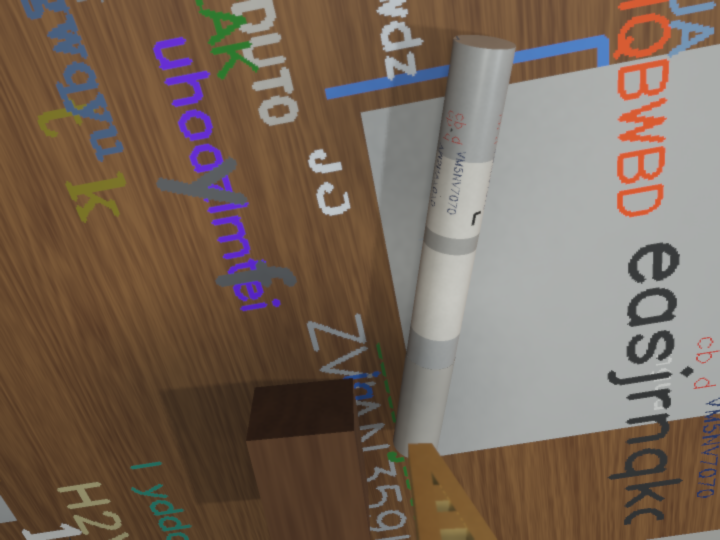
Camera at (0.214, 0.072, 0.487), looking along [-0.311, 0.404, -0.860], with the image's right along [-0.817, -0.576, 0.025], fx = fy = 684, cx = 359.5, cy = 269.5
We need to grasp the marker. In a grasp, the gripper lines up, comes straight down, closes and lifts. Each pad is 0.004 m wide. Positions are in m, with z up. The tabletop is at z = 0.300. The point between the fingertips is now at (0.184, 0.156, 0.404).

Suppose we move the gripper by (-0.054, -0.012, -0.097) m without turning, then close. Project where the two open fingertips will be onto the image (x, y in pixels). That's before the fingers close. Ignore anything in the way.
(319, 275) and (544, 264)

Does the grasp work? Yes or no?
Yes

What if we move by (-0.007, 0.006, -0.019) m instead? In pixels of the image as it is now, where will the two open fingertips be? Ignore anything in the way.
(64, 431) and (412, 415)
